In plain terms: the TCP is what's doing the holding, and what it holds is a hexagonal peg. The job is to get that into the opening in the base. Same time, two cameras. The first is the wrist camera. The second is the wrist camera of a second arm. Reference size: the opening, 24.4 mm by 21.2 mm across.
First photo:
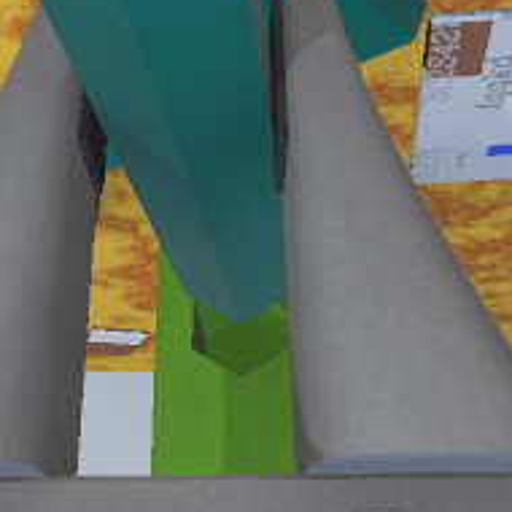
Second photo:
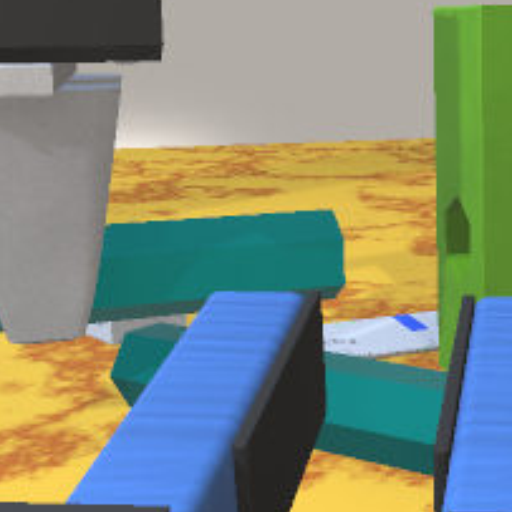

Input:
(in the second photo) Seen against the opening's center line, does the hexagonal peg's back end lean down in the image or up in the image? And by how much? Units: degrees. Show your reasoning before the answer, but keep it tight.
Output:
Tip at [333, 254]
50 mm back along its center line: [129, 271]
If it were straight, that would be at [128, 270]
The difference has a component of 1.0 px down in the image
At about 4.13 px/mm, that's 1.0 / 4.13 = 0.2 mm
Its back end leans asin(0.2 / 50) = 0° that way
Answer: 0°

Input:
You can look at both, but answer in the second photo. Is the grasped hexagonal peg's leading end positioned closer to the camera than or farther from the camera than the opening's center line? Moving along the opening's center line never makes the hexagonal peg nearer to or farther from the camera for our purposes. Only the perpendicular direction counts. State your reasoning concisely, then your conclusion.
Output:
The second photo: tip at [333, 254], opening at [457, 240]
The first photo: tip at [240, 261], opening at [240, 319]
Let g be the gap along the axis, d the offset away from the second photo's camera, and s the offset downward in the second photo
s ≈ 1.2 mm
In the second photo it looks 32.2 mm out along the axis: 0.95 g + 0.31 d = 32.2
In the first photo it looks 1.9 mm across the axis (right is positive): 1.0 d - 0.05 s = 1.9
Solving: g = 33.3 mm, d = 2.0 mm
Answer: farther

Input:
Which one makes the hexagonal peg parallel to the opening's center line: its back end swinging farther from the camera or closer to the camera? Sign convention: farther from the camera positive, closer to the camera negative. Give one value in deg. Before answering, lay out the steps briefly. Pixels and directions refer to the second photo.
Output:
If it were straight, the hexagonal peg would be seen about 78° from end-on
It's seen about 75° from end-on
Its back end leans 78 - 75 = 3° closer to the camera, so its tip points farther from the camera
Answer: 3
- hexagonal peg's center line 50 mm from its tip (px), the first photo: [205, 146]
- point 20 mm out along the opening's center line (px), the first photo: [235, 290]
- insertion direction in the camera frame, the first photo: [0.07, 0.55, 0.83]
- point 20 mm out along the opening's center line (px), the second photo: [384, 245]
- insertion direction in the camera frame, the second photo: [0.93, -0.06, 0.37]
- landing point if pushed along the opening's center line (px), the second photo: [455, 244]
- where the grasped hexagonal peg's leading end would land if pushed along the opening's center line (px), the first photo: [247, 312]
